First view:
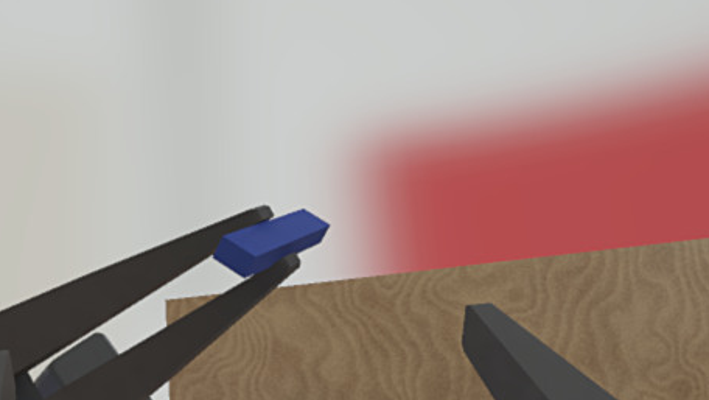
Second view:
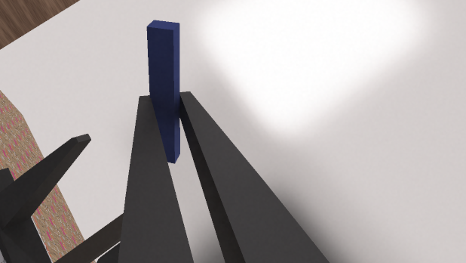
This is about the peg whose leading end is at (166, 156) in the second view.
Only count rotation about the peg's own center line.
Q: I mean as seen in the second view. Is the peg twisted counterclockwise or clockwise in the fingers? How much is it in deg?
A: 30 deg clockwise
